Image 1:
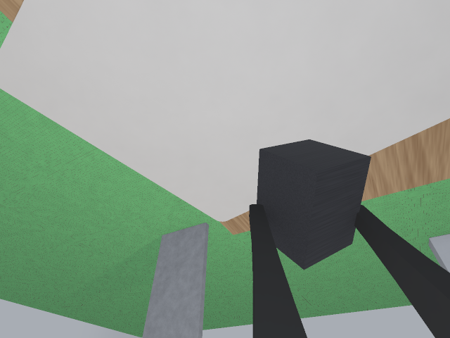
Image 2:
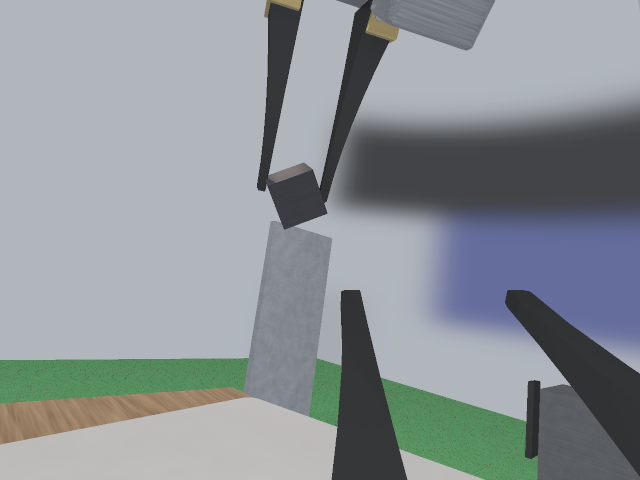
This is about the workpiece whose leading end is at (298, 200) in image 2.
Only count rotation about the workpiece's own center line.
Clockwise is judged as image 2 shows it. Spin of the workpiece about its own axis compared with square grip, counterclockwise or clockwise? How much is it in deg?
Counterclockwise, 31.6 deg
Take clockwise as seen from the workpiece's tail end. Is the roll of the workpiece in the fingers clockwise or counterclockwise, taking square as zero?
Clockwise
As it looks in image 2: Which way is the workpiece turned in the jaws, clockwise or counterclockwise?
Counterclockwise
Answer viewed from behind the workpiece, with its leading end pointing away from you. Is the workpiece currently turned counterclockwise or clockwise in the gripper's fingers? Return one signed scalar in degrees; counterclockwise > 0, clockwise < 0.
-31.6
